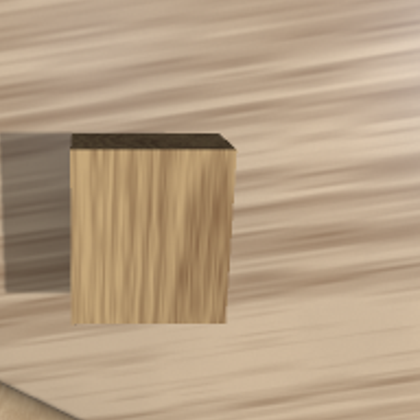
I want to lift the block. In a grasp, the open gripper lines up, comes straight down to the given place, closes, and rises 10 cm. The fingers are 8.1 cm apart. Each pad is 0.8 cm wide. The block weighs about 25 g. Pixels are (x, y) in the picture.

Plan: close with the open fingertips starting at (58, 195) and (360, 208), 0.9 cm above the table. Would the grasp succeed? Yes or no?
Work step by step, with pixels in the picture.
Way in: clear.
The fingers overlap it by 1.3 cm from their tips.
Width at the pads: 4.0 cm
Once gripped, the pads press on it about 5° from head-on.
Weight: about 25 g
Center of mass: (147, 226), 0.7 cm horizontally from the middle of where it's gripped
The pads can hold that.
Answer: Yes
